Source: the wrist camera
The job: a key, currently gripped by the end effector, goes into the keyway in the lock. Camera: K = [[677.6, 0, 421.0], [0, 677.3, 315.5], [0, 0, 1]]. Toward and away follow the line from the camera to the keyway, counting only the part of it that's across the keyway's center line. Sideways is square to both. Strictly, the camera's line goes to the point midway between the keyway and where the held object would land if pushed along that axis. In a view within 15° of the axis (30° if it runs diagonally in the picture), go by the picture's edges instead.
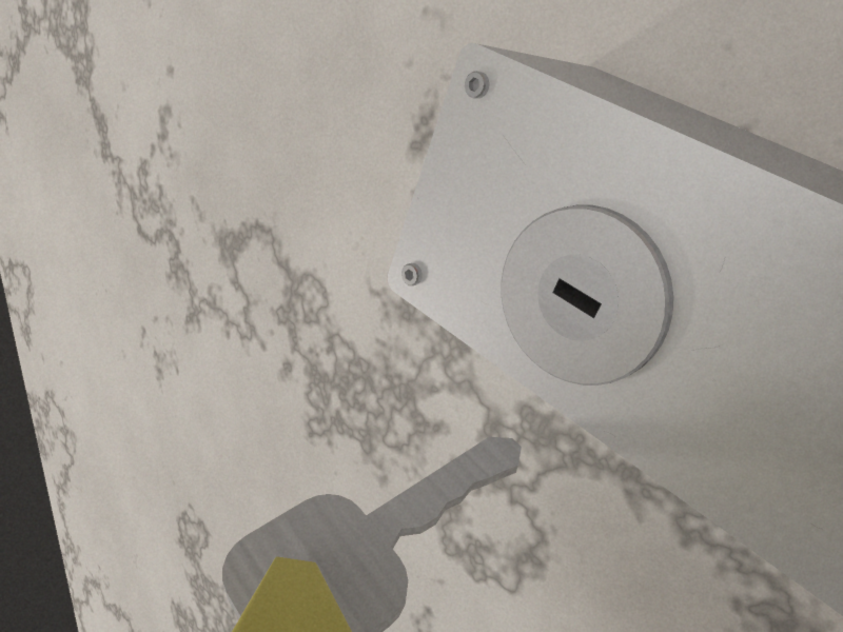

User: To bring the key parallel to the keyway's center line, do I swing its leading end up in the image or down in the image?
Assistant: Down

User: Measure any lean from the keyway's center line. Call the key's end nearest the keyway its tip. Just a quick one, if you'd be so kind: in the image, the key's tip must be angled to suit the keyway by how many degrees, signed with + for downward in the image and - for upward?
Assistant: +3.4°

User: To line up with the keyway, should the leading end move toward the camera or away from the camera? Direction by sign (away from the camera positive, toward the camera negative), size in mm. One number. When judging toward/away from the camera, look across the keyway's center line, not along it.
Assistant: -22.9

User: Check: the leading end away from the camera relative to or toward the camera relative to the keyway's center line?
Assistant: Away

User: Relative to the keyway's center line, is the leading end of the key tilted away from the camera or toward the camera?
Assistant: Toward

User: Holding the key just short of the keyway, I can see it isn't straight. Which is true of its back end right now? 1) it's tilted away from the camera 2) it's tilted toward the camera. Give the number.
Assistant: 1
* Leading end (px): (515, 446)
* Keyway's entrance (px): (576, 298)
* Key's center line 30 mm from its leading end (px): (368, 544)
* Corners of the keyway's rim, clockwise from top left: (559, 277), (602, 303), (594, 318), (552, 292)
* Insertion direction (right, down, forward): [0.63, -0.19, 0.75]
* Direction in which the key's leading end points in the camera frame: [0.78, -0.38, 0.50]
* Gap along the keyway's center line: 0.6 mm
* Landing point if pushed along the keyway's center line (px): (517, 445)
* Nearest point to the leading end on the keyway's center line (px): (574, 298)
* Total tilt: 20.2°
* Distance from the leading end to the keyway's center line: 28.0 mm
